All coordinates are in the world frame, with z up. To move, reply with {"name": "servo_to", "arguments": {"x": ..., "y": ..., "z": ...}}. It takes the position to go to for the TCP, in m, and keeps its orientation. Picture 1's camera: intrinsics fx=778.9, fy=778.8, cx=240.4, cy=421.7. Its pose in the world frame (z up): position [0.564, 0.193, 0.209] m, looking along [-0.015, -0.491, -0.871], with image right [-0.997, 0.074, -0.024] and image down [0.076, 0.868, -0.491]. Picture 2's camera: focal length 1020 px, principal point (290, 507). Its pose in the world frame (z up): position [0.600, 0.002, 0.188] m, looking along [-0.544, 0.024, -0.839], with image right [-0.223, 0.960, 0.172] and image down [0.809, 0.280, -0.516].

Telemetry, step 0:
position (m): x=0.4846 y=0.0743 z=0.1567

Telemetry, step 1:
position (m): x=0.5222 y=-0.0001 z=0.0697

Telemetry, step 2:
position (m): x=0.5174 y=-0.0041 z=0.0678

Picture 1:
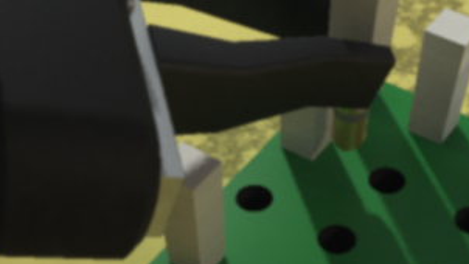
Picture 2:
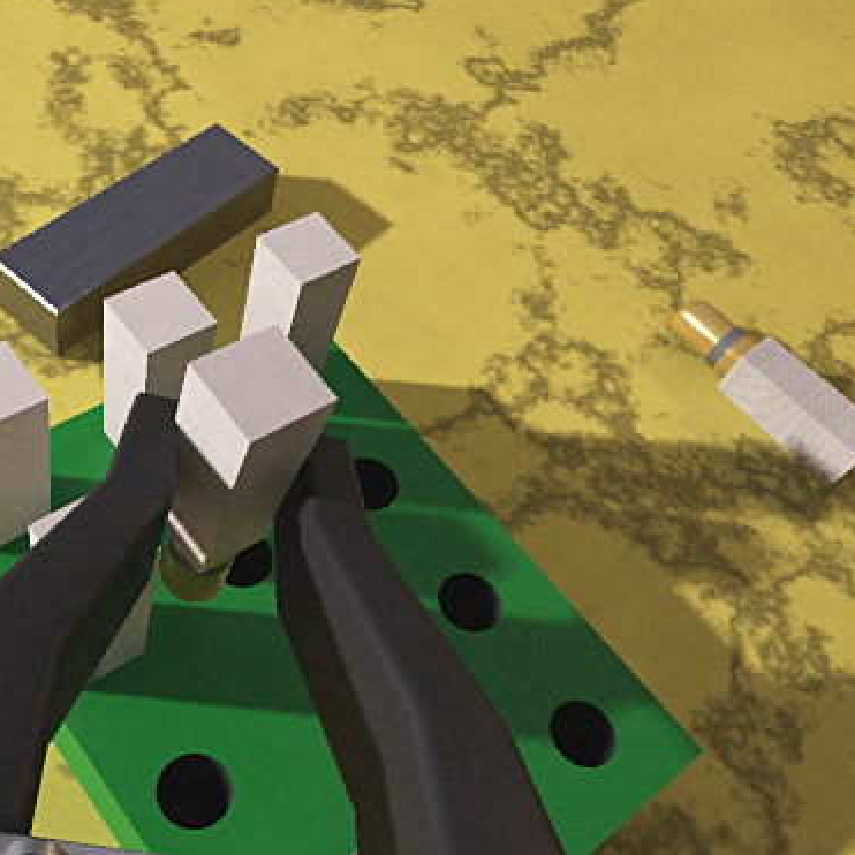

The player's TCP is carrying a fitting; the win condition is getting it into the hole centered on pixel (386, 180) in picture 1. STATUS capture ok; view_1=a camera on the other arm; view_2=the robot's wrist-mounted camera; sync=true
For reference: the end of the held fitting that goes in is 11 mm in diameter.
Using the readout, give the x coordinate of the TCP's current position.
0.5174 m

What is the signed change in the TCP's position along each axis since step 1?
x=-0.0048 y=-0.0040 z=-0.0019
